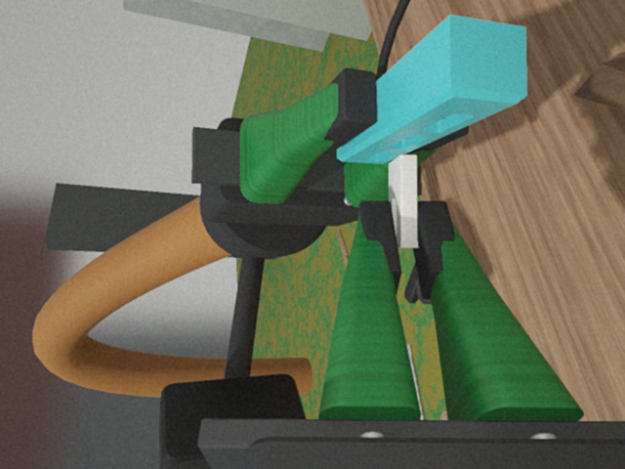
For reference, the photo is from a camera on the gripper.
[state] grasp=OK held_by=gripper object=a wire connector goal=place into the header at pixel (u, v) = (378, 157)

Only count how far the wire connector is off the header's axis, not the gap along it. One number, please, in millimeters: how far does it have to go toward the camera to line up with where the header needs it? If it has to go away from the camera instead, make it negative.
+4 mm
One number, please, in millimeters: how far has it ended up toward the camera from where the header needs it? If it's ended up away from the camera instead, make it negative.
-4 mm
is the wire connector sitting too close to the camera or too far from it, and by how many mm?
too far from the camera, 4 mm
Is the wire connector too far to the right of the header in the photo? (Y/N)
Y
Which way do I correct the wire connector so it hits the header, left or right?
left
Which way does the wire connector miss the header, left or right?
right
